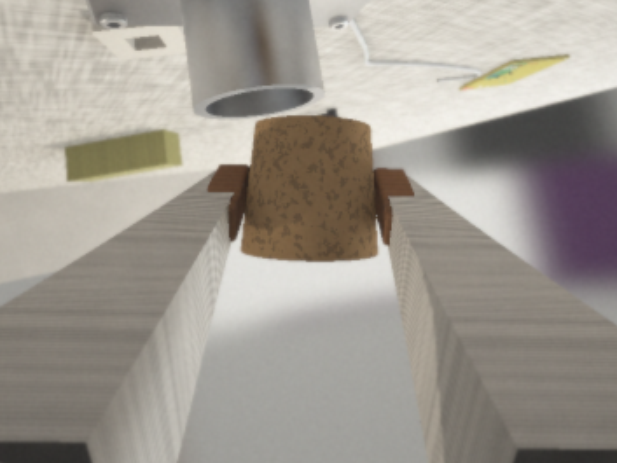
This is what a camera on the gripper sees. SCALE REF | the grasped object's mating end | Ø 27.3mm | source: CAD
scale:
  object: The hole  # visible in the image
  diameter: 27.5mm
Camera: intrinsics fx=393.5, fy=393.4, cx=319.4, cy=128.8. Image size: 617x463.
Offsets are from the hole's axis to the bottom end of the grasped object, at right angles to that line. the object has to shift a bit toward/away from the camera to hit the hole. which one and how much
away, 12 mm

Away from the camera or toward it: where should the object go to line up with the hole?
Away from it

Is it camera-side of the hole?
Yes.

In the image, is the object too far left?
No

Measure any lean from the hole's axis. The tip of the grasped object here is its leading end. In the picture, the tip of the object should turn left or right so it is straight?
left
